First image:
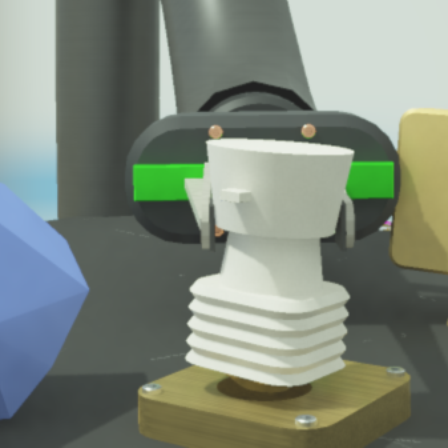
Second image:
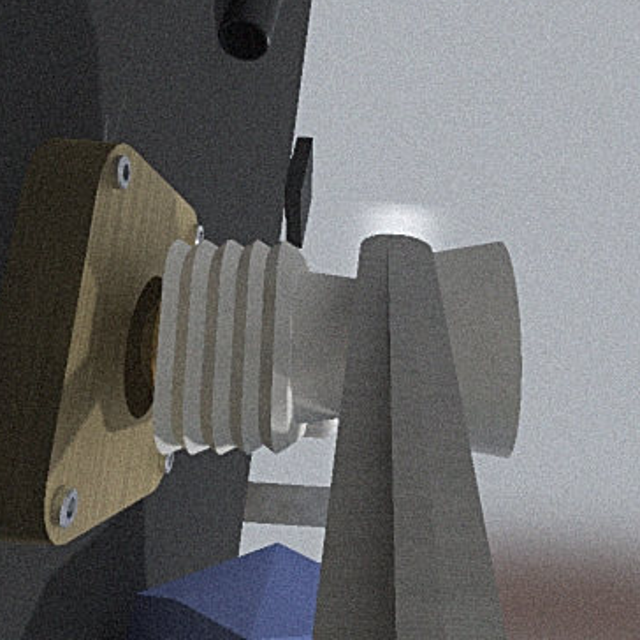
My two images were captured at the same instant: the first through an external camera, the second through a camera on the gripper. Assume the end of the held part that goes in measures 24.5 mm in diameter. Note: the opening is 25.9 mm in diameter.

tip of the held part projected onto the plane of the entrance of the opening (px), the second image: (150, 344)
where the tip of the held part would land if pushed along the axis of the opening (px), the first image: (264, 386)
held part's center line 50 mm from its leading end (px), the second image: (422, 346)
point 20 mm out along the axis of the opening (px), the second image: (257, 353)
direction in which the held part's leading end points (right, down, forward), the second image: [-1.00, -0.01, -0.01]
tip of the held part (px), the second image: (153, 345)
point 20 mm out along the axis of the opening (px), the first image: (263, 313)
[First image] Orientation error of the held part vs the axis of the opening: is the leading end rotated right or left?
left
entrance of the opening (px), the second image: (149, 345)
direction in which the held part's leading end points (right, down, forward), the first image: [-0.06, 1.00, 0.07]
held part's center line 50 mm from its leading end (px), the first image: (276, 200)
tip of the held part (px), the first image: (264, 384)
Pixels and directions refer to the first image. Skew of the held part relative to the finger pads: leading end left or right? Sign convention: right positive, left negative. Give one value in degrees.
-4.4
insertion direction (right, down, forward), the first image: [0.02, 1.00, 0.06]
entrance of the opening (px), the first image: (264, 386)
